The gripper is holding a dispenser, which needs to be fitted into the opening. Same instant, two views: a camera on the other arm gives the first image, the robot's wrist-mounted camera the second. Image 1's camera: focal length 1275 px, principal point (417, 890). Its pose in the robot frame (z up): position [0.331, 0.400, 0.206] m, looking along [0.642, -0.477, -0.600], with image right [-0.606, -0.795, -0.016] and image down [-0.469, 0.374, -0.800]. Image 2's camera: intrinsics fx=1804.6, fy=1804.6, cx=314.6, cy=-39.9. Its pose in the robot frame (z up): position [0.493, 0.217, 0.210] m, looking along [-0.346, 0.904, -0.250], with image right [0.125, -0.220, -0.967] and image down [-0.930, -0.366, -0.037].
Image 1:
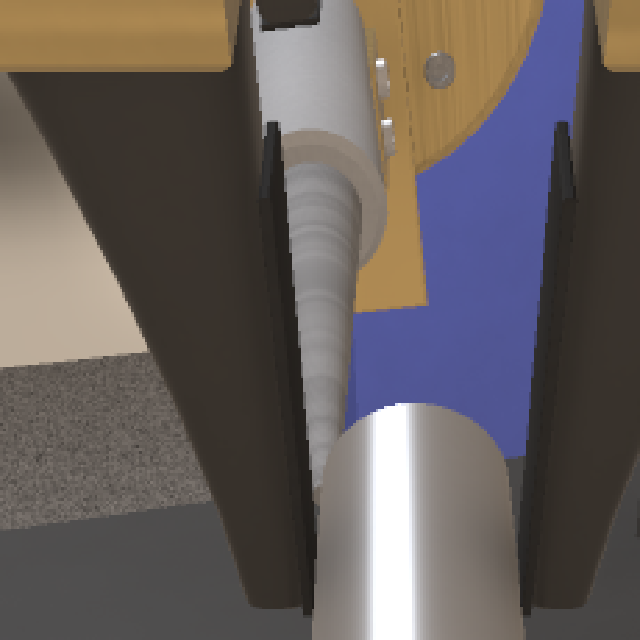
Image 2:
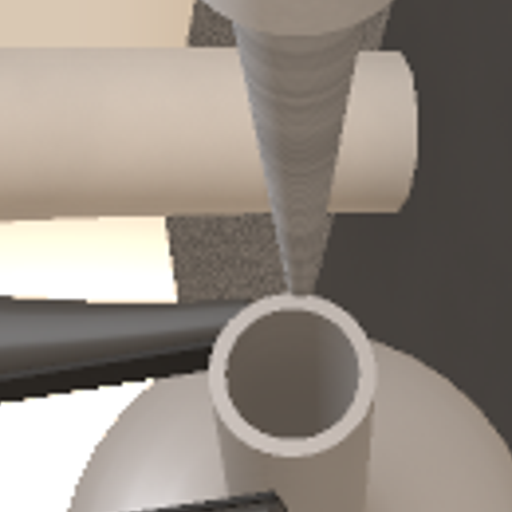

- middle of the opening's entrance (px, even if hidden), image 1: (415, 491)
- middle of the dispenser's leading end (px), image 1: (325, 495)
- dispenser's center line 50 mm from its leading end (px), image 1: (313, 221)
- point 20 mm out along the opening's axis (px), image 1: (413, 357)
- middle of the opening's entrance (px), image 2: (292, 373)
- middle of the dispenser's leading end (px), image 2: (299, 287)
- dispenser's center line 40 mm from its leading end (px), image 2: (298, 40)
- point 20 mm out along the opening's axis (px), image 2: (288, 287)
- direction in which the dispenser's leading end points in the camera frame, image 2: [0.00, 0.57, 0.82]
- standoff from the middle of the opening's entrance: 1.6 mm
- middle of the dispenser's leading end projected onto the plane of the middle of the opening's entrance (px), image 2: (299, 294)
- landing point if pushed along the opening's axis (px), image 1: (324, 507)
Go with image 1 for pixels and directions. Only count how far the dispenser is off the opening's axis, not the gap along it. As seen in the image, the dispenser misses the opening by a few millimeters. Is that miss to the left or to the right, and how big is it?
To the left, 6.8 mm
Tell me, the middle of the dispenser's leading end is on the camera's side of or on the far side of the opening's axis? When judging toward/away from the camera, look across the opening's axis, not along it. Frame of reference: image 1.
far side
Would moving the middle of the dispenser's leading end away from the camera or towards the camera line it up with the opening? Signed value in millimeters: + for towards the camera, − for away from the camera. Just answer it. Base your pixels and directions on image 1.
1.7
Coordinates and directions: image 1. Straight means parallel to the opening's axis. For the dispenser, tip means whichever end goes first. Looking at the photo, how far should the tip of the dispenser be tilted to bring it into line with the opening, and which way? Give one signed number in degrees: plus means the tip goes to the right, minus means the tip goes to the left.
-3°
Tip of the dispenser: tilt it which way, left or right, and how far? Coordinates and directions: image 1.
3° to the left
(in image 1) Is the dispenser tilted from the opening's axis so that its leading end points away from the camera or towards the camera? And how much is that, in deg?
towards, 1°
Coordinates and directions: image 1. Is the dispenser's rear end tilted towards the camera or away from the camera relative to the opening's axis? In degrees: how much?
away, 1°
